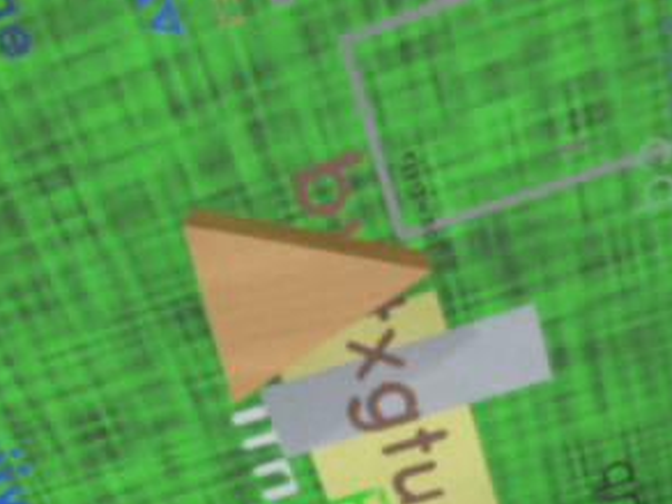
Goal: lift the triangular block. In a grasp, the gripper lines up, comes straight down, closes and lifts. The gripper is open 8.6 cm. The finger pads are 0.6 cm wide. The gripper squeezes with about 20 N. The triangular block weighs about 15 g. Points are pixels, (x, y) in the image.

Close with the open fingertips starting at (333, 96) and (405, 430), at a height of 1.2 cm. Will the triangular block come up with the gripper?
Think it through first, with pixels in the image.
Way in: clear.
The fingers overlap it by 0.6 cm from their tips.
Width at the pads: 1.4 cm
Once gripped, the pads press on it about 25° from head-on.
Weight: about 15 g
Center of mass: (283, 292), 2.3 cm horizontally from the middle of where it's gripped
The pads can hold that.
Answer: Yes
